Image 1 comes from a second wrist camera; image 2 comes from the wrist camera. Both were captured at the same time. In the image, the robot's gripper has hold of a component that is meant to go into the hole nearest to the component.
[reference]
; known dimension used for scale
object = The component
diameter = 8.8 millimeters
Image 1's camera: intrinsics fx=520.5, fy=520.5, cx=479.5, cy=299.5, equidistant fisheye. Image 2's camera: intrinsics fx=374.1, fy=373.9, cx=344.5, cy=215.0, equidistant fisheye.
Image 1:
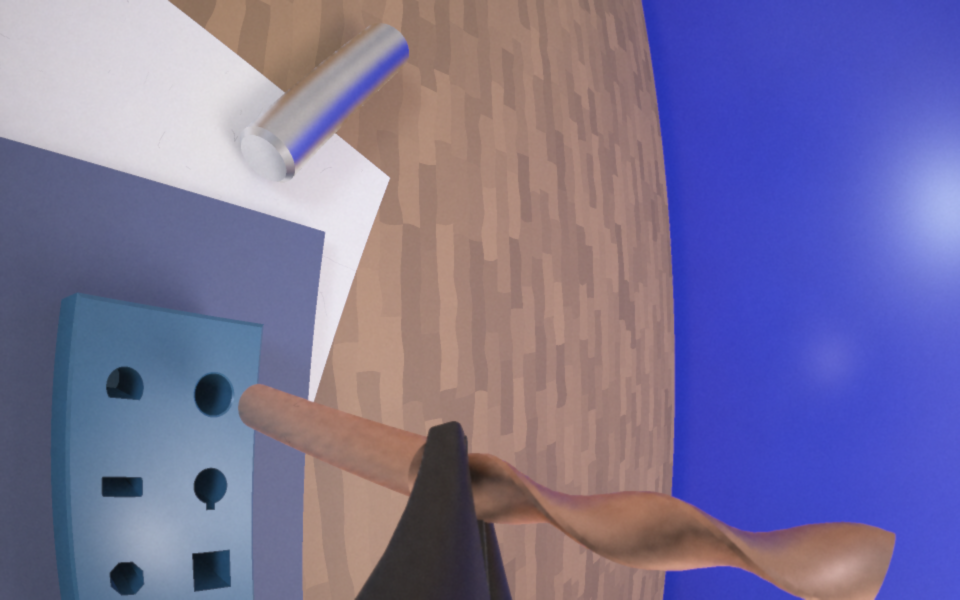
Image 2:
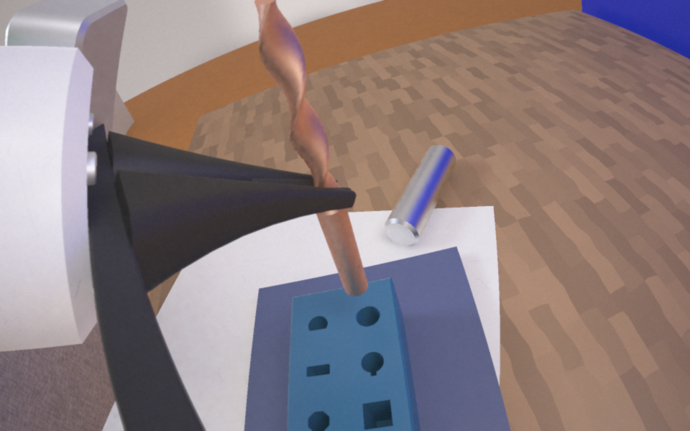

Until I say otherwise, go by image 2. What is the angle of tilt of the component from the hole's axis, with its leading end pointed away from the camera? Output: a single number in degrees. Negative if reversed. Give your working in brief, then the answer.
If it were straight, the component would be seen about 38° from end-on
It's seen about 32° from end-on
Its back end leans 38 - 32 = 6° nearer to the camera, so its leading end points further from the camera
=> 6
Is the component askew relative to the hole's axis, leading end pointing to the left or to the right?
Left
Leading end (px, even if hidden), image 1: [255, 405]
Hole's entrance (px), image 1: [214, 394]
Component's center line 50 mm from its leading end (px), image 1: [458, 479]
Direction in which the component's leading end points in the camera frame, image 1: [-0.82, -0.06, 0.57]
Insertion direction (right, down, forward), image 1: [-0.79, 0.04, 0.61]
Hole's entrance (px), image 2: [367, 315]
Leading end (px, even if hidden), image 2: [356, 287]
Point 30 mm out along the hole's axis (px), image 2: [349, 272]
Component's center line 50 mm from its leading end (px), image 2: [325, 190]
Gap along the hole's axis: 20.4 mm
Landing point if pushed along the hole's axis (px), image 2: [368, 315]
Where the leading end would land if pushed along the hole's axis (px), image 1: [215, 394]
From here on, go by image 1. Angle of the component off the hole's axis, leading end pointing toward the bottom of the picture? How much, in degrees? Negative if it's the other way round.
-4
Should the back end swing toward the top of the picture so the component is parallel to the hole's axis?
Yes
